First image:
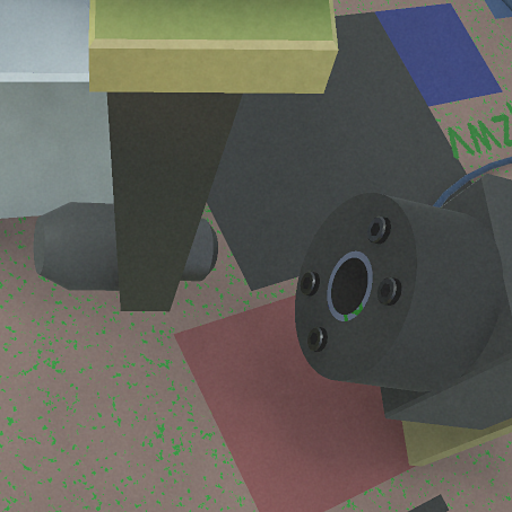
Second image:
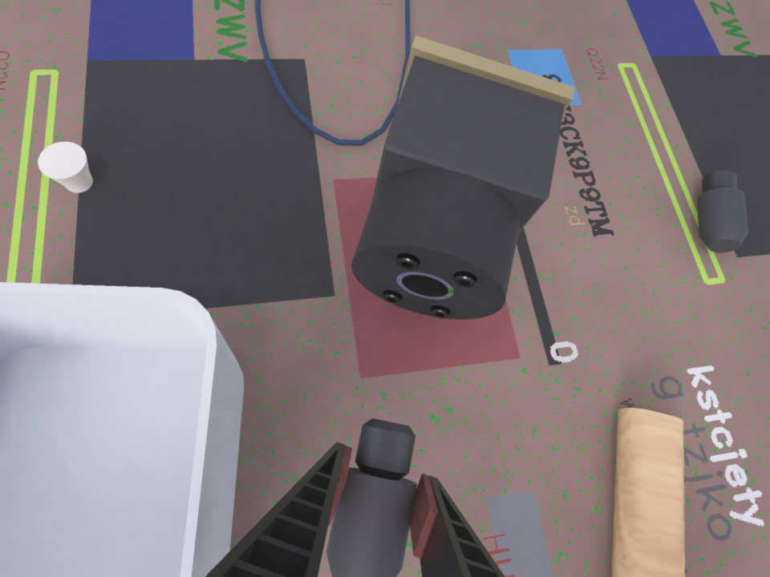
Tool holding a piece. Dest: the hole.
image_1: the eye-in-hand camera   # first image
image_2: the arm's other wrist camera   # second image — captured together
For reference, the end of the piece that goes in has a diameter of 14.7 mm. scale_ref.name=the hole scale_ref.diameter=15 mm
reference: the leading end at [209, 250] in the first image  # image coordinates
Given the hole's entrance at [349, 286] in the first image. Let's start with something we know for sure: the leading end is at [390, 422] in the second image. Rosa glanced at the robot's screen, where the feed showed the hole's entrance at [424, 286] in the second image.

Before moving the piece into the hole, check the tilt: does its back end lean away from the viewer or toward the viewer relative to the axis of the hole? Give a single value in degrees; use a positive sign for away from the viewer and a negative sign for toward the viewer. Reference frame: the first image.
3.7

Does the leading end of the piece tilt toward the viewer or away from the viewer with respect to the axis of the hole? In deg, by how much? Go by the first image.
3.7° toward

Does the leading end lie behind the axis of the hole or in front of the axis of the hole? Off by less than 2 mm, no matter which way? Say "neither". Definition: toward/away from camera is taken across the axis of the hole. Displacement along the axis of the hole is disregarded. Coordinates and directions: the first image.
in front

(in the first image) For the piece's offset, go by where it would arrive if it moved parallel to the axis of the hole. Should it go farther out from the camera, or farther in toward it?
Farther out from the camera, 3.6 mm.

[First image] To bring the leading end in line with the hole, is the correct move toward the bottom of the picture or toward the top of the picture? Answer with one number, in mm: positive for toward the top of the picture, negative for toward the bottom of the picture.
-2.5

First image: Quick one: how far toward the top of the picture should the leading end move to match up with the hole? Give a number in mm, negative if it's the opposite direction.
-2.5
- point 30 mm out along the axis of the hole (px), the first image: [249, 268]
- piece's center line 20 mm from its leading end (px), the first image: [129, 248]
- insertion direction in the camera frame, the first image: [0.93, 0.10, 0.35]
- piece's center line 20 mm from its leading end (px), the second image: [375, 499]
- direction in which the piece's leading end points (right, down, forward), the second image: [0.20, -0.95, 0.26]
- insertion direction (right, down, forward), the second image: [0.26, -0.88, 0.39]
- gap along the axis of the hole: 43.6 mm
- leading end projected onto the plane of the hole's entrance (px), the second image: [427, 280]
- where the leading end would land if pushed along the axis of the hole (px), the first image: [359, 278]

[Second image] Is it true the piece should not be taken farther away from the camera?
No

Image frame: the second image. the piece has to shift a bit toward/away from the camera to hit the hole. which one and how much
away, 4.3 mm

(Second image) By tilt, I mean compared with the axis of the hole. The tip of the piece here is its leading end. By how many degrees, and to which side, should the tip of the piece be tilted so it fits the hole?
4.0° to the right

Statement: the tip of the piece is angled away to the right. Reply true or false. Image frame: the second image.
false
